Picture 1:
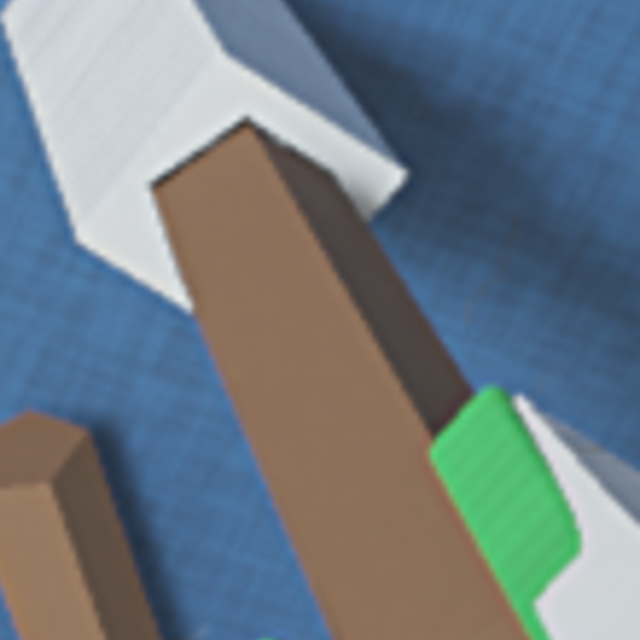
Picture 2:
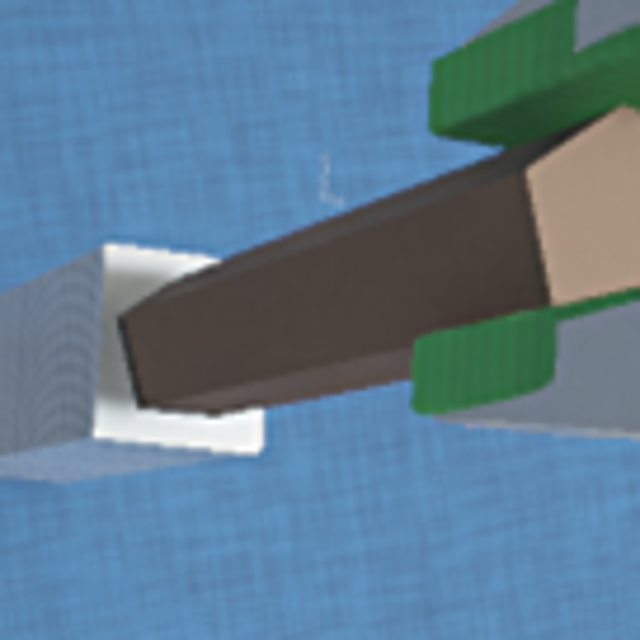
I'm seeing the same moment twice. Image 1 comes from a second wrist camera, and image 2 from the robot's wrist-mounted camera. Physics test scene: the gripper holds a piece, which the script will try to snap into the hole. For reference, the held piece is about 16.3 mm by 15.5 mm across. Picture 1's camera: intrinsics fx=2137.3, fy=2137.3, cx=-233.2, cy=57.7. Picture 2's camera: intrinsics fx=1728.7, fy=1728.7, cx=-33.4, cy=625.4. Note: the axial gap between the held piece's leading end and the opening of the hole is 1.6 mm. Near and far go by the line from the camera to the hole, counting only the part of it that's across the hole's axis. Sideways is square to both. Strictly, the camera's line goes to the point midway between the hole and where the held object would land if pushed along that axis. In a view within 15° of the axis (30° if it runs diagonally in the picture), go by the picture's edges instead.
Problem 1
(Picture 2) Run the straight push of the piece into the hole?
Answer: Yes. It's lined up and straight, so guide it straight in.
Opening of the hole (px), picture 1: (242, 207)
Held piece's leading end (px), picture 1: (244, 215)
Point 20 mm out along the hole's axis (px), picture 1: (299, 316)
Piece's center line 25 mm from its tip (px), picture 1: (318, 357)
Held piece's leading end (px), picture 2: (191, 347)
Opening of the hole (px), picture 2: (184, 350)
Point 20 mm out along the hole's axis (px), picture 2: (273, 324)
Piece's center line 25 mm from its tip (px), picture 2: (309, 313)
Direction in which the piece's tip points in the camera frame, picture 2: [-0.32, -0.02, 0.95]
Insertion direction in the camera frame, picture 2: [-0.32, -0.02, 0.95]
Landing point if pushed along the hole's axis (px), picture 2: (184, 349)
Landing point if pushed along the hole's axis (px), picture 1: (240, 208)
